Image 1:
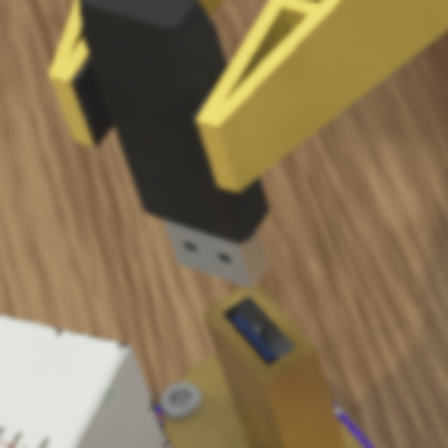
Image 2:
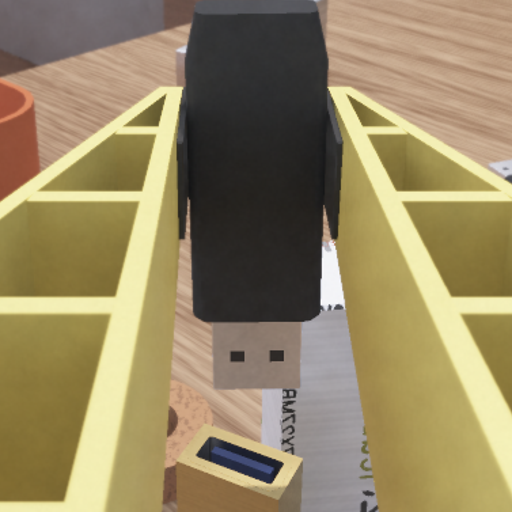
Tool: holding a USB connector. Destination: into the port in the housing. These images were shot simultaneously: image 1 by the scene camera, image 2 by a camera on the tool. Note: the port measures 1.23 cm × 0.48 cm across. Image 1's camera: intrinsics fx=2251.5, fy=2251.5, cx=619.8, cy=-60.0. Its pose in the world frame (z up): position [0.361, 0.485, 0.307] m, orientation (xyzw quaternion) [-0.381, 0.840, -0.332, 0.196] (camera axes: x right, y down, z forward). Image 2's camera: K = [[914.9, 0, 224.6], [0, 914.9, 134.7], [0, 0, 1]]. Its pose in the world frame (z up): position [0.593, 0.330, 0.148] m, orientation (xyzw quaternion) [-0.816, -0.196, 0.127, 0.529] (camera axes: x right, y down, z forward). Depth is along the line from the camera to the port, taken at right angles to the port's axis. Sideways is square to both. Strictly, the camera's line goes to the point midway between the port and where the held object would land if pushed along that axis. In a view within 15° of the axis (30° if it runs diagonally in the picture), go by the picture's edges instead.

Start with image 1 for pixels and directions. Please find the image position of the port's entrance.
(258, 330)

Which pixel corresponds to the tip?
(223, 264)

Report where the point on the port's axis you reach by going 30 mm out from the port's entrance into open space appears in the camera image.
(215, 195)

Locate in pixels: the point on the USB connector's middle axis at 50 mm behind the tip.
(143, 15)

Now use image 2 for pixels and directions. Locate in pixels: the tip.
(256, 379)

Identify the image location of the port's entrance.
(239, 459)

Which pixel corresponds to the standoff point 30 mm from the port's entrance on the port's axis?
(241, 284)

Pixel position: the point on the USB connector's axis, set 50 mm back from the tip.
(256, 34)

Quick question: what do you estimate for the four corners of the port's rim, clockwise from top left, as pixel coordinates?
(209, 435), (284, 463), (271, 485), (194, 456)

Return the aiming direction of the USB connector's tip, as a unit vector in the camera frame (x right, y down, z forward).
[0.01, 0.92, 0.40]

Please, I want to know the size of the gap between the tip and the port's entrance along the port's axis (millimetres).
14.3 mm

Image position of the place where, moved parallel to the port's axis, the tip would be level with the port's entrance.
(254, 458)

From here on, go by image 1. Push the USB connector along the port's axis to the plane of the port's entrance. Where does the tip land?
(244, 326)

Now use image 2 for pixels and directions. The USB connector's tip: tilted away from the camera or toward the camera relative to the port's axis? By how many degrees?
0°

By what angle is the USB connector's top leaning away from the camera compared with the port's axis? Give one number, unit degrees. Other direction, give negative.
0

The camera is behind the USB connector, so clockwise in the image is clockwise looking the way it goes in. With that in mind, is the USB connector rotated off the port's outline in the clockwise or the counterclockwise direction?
It's rotated off in the counterclockwise direction.

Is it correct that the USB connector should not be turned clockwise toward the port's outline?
No

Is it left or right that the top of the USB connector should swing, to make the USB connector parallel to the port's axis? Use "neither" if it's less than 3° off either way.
neither

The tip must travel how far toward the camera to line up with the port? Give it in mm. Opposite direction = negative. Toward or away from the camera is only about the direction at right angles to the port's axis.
+0.2

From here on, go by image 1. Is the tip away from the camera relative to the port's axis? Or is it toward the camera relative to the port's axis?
Away

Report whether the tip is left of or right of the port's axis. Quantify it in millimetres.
Left, 1.7 mm

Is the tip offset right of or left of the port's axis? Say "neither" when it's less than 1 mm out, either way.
Left
